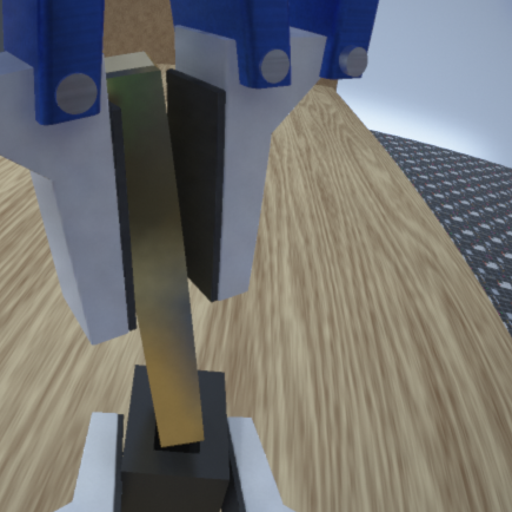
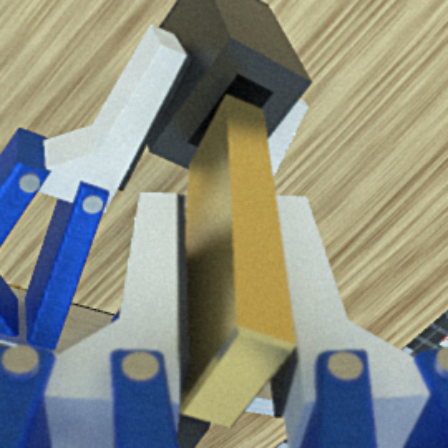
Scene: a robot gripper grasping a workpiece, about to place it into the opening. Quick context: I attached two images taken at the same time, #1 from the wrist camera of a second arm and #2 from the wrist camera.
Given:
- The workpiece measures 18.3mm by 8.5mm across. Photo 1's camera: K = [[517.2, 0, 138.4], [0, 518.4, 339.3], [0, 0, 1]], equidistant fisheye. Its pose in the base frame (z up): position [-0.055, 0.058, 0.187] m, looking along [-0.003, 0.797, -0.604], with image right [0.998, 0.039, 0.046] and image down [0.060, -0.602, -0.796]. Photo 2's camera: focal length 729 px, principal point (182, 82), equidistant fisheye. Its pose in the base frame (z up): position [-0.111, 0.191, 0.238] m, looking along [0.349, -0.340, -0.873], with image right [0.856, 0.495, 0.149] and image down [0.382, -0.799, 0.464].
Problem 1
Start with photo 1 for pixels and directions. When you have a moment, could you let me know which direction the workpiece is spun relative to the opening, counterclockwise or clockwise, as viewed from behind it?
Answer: Counterclockwise

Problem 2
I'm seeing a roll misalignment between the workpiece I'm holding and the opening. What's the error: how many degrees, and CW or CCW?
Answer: 9° CCW

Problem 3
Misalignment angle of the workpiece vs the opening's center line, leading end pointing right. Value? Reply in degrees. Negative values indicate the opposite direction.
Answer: 11

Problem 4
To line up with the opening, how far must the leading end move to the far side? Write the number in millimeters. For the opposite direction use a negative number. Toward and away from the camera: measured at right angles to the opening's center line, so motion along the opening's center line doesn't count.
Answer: 3

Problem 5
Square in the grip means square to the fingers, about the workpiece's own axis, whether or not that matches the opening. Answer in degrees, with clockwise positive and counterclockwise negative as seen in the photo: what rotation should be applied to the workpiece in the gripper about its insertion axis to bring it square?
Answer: -21°

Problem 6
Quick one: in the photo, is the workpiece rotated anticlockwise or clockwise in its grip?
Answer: It's rotated clockwise in its grip.
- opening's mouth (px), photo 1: (178, 417)
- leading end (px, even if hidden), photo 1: (177, 412)
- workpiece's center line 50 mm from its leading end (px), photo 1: (143, 183)
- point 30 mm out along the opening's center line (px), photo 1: (193, 304)
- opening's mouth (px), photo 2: (230, 117)
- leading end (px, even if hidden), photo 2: (225, 136)
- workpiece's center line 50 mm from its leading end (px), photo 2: (231, 291)
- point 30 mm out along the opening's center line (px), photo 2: (260, 206)
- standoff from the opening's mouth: 4 mm
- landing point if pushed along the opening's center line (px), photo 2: (222, 125)
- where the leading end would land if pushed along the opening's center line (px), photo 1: (175, 425)
